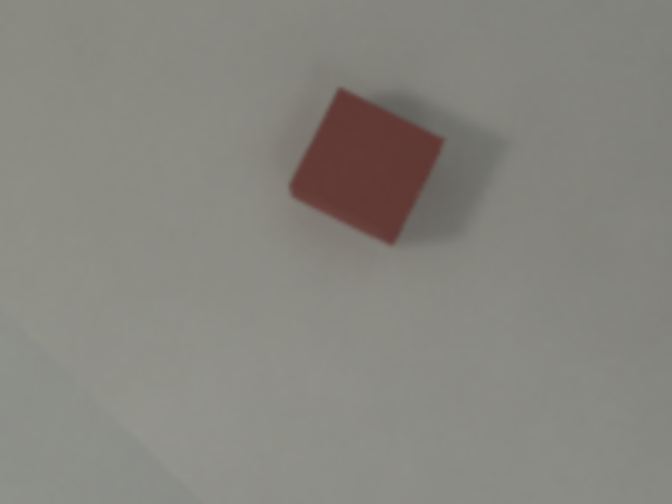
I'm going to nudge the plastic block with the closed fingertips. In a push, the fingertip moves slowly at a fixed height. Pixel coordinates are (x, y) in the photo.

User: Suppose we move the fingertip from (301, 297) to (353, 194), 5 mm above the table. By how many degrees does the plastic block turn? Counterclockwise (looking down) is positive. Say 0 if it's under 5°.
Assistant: 0
